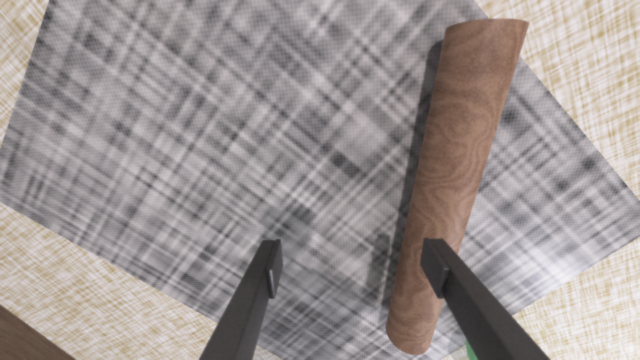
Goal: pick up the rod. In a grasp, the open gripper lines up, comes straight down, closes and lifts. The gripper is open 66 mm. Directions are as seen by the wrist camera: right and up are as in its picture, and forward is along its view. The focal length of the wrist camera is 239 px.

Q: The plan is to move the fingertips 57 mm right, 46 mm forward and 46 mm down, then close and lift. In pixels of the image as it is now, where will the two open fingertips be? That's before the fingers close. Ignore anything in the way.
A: (377, 299) and (477, 299)

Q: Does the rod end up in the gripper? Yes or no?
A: No
